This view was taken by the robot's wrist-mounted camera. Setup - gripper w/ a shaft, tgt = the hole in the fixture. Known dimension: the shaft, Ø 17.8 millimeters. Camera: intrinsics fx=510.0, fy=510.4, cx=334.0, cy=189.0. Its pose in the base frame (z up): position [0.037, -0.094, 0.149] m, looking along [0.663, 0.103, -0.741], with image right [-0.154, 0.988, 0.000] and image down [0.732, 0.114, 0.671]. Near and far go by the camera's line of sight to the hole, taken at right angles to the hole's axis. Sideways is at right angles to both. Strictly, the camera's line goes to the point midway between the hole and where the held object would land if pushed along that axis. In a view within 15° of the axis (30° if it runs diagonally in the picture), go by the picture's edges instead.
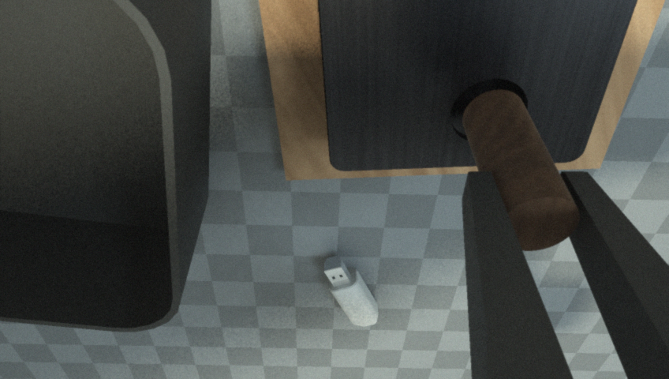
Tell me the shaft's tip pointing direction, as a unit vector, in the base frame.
[0.00, -0.01, -1.00]
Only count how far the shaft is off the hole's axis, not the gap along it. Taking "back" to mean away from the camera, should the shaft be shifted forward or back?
forward
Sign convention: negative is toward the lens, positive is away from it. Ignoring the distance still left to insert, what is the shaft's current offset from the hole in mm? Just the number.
2
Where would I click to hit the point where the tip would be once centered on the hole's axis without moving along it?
(488, 112)
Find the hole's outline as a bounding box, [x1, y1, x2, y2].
[450, 78, 527, 142]
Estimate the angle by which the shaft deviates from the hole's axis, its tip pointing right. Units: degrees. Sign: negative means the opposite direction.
0
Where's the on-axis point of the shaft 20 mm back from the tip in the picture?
(511, 158)
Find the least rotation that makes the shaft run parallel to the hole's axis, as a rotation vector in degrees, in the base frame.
[0, 0, 0]
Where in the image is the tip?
(493, 116)
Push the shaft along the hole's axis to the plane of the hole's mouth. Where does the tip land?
(493, 115)
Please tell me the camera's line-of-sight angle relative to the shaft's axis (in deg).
38
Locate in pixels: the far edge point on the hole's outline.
(499, 139)
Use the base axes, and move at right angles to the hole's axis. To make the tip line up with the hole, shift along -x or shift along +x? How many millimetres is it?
1 mm -x
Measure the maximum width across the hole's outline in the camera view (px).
80
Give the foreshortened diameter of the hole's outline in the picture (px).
61
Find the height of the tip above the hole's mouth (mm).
0
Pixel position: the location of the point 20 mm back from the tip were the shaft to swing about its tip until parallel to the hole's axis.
(510, 158)
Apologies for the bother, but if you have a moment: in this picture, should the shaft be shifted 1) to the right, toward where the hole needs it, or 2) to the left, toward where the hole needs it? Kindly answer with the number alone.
2
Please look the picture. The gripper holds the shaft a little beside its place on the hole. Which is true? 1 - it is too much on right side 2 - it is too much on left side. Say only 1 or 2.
1
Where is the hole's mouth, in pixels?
(488, 112)
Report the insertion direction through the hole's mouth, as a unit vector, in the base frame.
[0.00, 0.00, -1.00]
